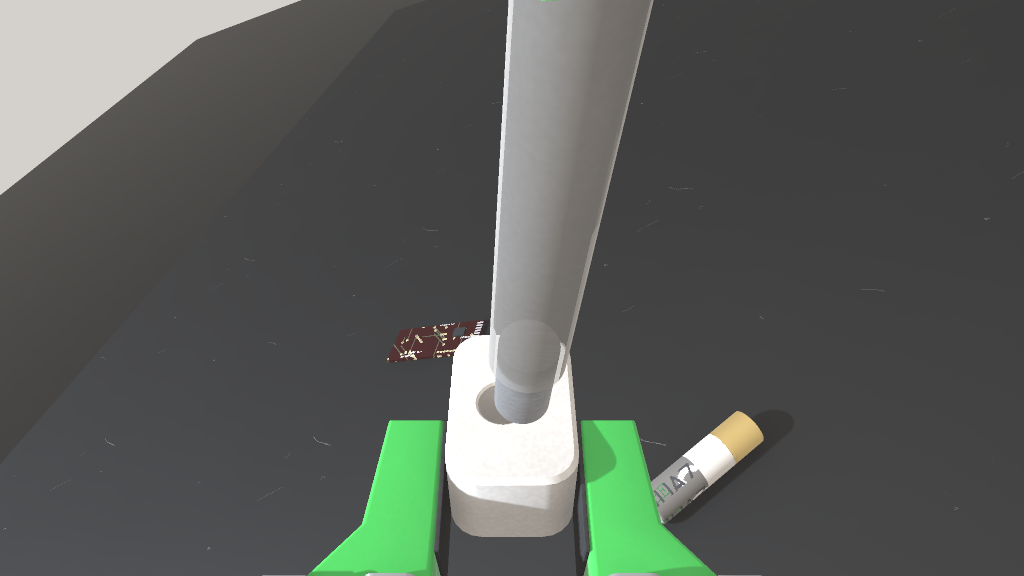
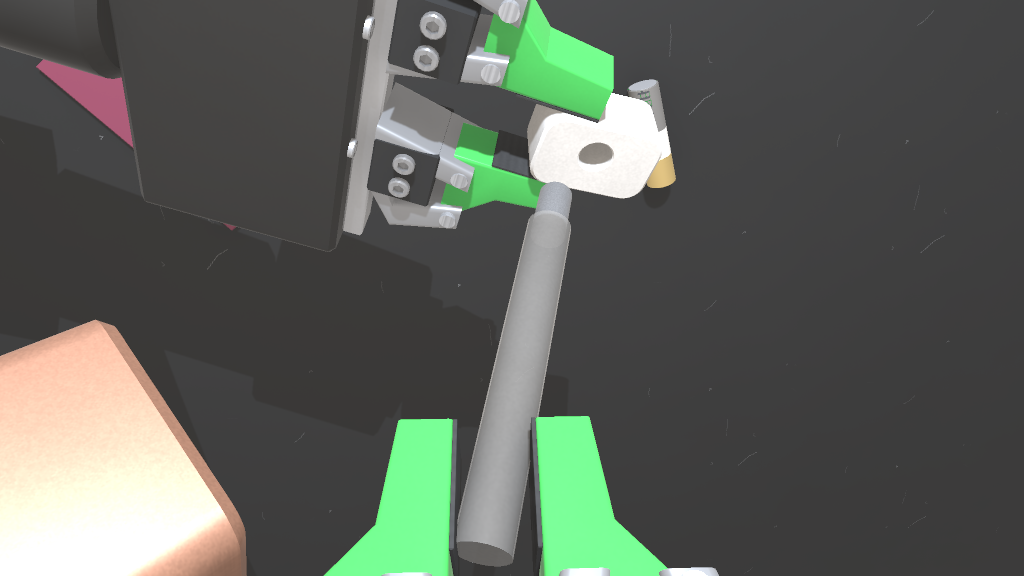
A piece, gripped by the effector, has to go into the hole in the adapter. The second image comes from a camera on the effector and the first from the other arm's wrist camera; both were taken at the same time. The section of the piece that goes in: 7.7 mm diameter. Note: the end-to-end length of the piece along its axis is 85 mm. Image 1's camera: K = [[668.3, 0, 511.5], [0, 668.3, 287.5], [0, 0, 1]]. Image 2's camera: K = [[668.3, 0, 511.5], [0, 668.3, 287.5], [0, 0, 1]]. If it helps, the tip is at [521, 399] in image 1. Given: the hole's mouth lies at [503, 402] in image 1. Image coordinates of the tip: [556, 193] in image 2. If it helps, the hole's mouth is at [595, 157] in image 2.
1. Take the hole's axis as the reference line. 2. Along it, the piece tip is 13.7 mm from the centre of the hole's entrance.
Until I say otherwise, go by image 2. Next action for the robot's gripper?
Swing the piece's back end 12° to the right and 2° further from the camera, pivoting on its tip. Shift the piece 11 mm to the right and 2 mm further from the camera. Then guide it straight in.
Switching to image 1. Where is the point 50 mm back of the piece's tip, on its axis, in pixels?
[564, 109]
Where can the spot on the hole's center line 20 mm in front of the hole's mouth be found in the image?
[502, 314]
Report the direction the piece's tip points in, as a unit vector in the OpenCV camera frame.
[-0.06, 0.60, 0.80]
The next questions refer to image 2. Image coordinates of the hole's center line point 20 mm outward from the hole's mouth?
[605, 212]
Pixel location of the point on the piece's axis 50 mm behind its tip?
[520, 367]
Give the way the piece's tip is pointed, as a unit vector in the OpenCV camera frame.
[0.18, -0.75, 0.64]
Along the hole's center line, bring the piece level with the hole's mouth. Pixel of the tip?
[552, 157]
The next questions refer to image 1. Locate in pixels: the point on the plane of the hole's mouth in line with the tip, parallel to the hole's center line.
[520, 456]
